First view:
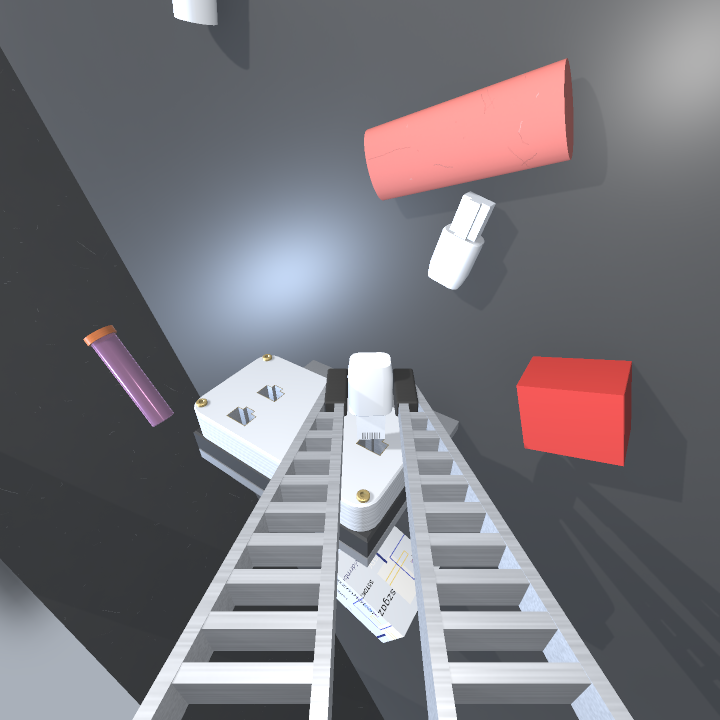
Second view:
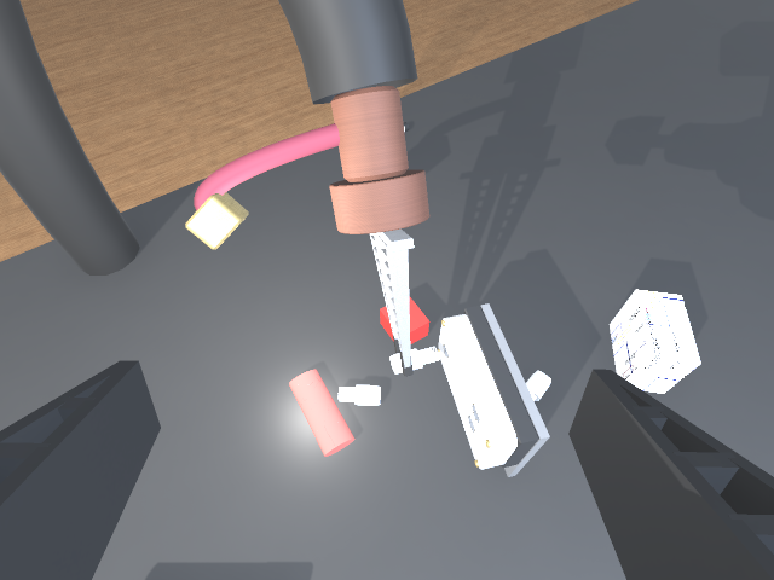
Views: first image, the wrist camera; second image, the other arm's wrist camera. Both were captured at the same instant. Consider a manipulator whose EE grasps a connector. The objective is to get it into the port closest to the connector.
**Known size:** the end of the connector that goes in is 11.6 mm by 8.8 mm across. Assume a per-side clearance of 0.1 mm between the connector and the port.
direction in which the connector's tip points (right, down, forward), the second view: [0.96, -0.25, 0.11]

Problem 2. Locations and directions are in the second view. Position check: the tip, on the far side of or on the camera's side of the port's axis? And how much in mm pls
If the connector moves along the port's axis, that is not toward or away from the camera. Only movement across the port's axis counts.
camera's side, 1 mm
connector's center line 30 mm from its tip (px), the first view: [370, 376]

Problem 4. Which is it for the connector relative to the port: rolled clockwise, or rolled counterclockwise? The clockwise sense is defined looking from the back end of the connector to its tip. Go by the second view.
counterclockwise

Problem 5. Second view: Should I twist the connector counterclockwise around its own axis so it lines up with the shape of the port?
no
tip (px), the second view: [437, 352]
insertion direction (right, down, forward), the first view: [0.00, 0.80, 0.59]
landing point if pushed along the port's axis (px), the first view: [370, 445]
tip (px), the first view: [370, 434]
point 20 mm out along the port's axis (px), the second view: [421, 356]
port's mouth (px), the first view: [372, 444]
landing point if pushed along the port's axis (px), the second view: [446, 351]

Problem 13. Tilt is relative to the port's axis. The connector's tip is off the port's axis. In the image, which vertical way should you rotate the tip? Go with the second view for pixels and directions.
Down

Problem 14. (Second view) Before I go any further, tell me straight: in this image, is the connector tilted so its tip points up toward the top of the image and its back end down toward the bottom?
Yes
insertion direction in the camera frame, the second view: [0.98, -0.19, 0.11]
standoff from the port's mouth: 7 mm
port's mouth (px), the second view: [445, 351]
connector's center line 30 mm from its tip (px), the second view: [401, 362]
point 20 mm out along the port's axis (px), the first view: [373, 410]

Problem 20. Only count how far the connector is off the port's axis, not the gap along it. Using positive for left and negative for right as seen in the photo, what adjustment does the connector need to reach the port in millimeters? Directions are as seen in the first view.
-1 mm

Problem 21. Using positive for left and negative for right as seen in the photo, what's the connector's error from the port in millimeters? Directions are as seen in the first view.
+1 mm
